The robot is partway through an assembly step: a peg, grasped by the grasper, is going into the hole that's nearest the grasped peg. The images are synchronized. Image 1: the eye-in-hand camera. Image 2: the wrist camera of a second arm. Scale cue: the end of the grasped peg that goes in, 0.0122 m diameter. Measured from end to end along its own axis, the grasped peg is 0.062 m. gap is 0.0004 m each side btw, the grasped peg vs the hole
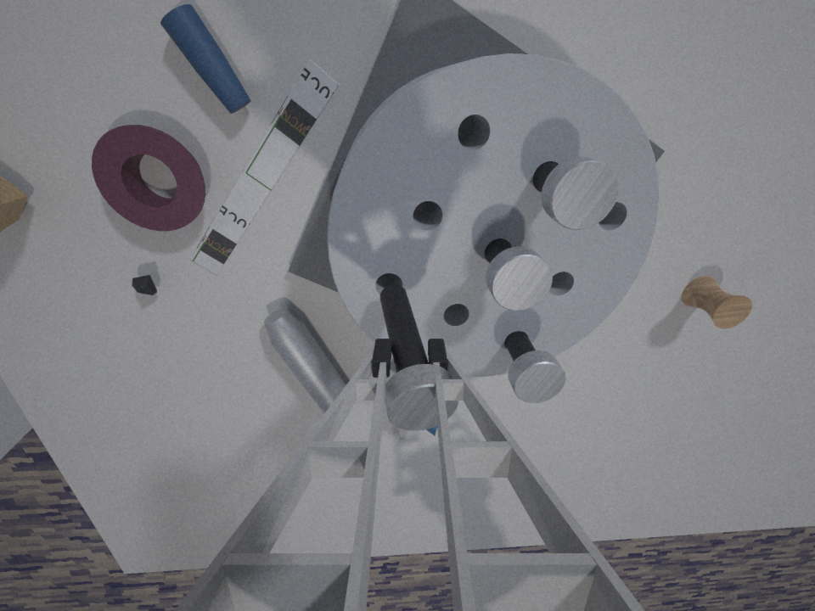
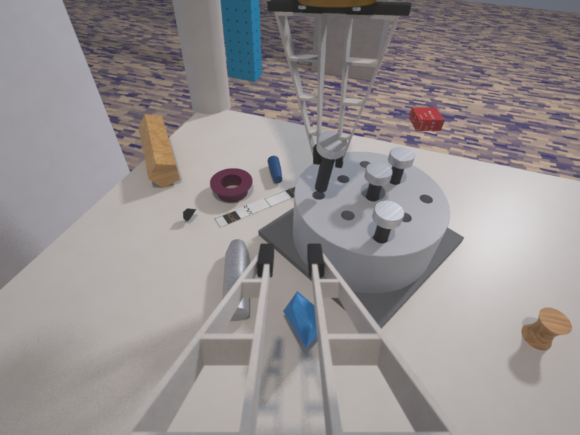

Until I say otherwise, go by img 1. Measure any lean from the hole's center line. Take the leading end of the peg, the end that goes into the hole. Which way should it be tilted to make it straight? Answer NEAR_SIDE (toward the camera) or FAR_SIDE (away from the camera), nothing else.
FAR_SIDE
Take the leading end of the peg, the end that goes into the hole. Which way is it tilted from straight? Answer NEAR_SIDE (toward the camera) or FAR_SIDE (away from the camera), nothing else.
NEAR_SIDE
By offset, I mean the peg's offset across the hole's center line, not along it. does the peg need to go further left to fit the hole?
yes
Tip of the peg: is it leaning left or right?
Left.
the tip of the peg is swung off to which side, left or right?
left
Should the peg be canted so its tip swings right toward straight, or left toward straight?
Right
